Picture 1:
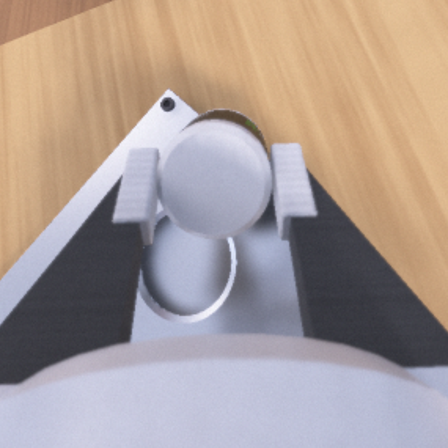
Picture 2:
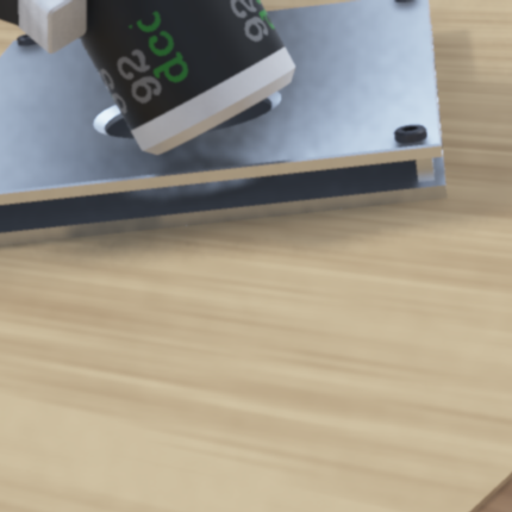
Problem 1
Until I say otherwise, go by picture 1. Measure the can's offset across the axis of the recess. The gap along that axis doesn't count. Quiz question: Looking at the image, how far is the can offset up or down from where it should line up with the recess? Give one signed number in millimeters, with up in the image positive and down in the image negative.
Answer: +40 mm
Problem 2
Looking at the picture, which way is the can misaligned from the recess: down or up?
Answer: Up
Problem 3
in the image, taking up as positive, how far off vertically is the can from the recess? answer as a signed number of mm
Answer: +40 mm
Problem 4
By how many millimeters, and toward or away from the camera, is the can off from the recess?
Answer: 9 mm toward the camera.
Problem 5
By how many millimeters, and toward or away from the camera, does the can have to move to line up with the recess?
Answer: 9 mm away from the camera.
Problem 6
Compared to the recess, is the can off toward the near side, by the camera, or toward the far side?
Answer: Toward the near side, 9 mm.
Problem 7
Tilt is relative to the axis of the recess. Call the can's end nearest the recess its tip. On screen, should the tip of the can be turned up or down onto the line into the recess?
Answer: down
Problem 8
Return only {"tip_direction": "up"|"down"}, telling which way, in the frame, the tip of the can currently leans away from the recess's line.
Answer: {"tip_direction": "up"}
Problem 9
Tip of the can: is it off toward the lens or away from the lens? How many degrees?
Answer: Away from the lens, 14.2°
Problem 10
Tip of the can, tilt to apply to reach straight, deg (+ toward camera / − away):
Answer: 14.2°
